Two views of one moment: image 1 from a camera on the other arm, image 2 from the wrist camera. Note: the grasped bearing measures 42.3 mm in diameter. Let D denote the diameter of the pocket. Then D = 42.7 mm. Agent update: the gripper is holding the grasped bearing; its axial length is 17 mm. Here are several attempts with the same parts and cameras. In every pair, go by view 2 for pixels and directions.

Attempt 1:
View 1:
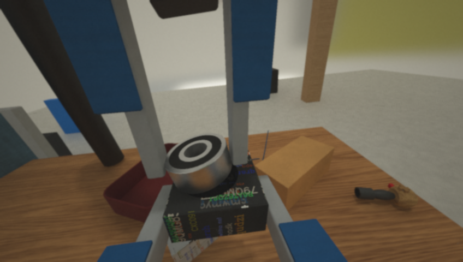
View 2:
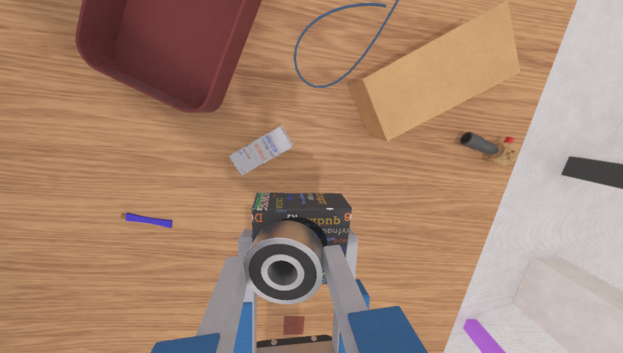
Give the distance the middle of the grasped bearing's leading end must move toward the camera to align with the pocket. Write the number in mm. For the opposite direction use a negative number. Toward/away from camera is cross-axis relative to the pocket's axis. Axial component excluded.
-1
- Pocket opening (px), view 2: (293, 247)
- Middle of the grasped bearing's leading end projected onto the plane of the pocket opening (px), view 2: (288, 247)

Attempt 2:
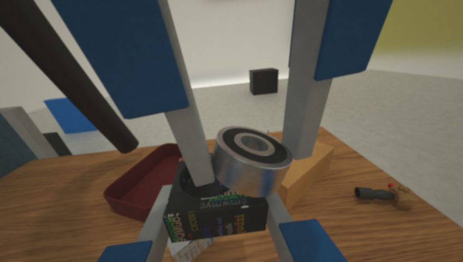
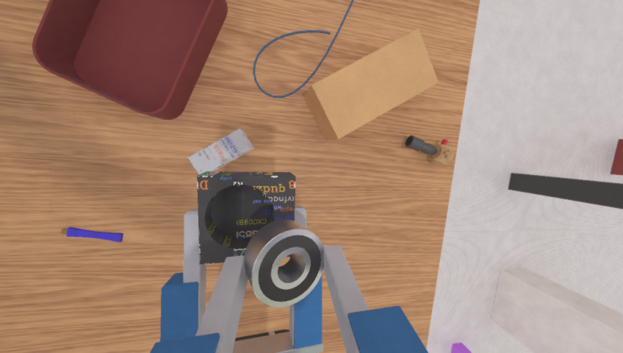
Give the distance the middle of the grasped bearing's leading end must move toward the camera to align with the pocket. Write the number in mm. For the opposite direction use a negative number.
18
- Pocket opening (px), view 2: (241, 217)
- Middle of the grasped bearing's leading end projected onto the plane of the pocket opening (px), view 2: (277, 241)

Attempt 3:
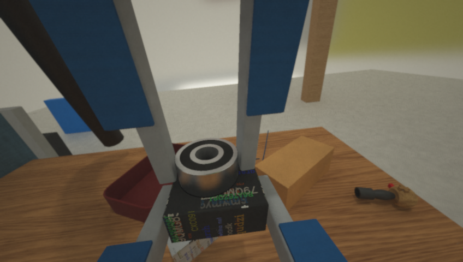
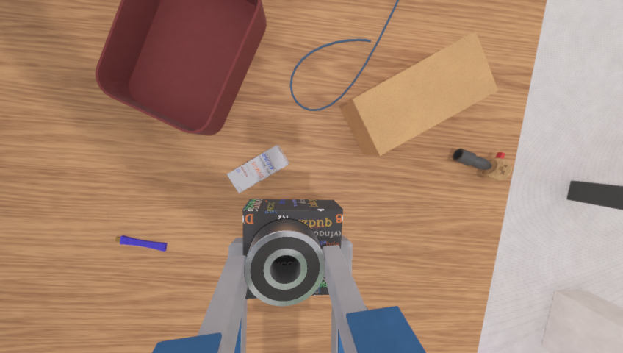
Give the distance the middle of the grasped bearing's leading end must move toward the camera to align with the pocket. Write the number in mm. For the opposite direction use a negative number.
0
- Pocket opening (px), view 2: (285, 252)
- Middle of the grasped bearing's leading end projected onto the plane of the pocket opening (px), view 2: (285, 252)

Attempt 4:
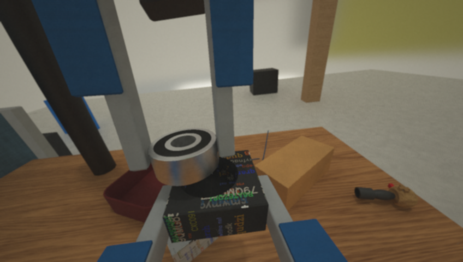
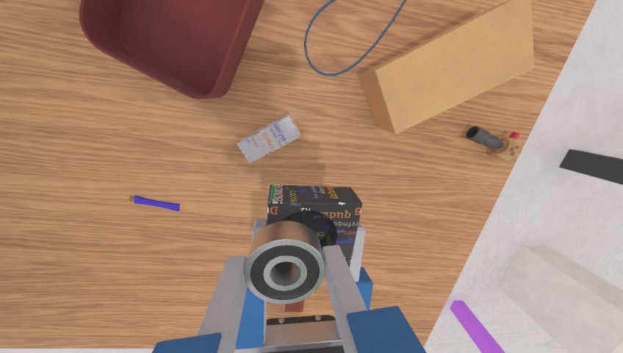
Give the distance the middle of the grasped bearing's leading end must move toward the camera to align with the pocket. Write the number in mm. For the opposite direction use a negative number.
-1
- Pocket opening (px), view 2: (305, 238)
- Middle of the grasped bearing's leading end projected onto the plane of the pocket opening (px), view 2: (285, 239)

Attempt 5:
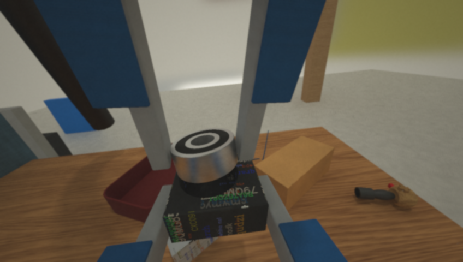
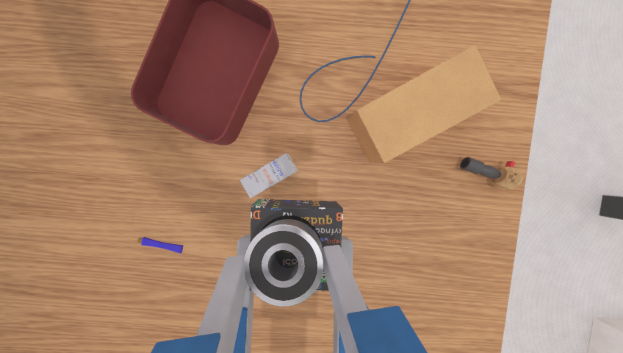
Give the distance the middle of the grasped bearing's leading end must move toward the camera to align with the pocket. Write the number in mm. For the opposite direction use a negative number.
0
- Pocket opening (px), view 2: (288, 247)
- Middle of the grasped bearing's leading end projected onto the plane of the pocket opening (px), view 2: (288, 247)

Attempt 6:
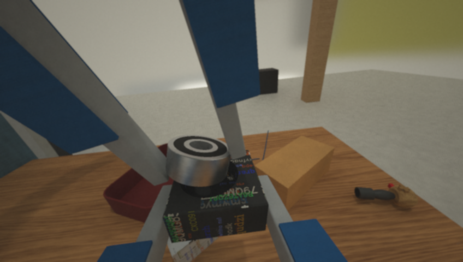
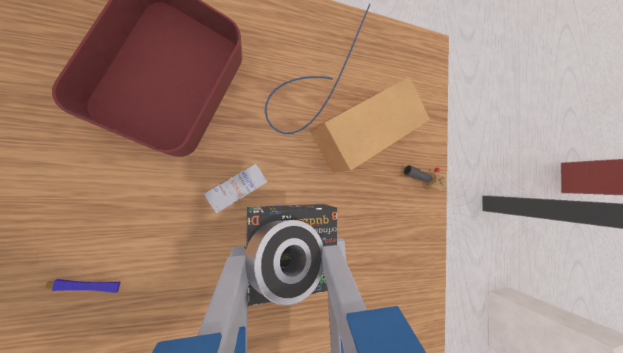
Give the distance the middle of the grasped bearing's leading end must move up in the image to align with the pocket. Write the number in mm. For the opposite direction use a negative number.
0
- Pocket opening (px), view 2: (289, 251)
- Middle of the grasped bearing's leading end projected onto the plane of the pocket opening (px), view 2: (277, 253)
